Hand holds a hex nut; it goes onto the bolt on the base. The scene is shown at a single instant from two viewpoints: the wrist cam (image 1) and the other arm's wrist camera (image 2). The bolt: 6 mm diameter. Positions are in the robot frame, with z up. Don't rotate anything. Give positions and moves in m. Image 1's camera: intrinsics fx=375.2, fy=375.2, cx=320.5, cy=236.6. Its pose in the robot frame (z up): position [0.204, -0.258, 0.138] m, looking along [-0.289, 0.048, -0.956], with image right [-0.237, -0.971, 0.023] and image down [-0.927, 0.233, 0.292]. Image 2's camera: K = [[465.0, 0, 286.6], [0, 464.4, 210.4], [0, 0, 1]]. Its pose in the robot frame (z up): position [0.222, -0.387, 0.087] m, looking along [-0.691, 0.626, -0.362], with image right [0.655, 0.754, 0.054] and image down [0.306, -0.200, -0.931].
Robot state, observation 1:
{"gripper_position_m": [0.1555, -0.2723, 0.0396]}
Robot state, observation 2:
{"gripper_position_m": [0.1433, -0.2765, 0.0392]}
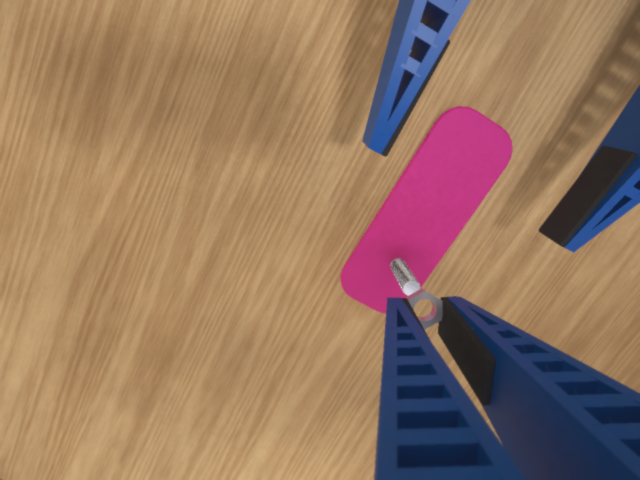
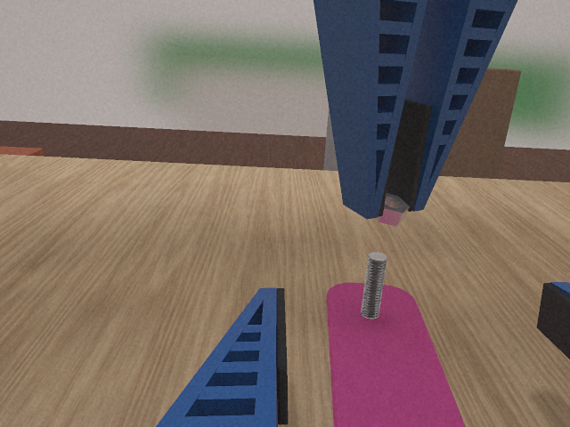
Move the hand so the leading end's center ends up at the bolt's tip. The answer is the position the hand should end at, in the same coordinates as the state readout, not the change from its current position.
[0.1428, -0.2769, 0.0257]

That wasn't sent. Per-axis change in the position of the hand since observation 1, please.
[-0.0122, -0.0042, -0.0004]
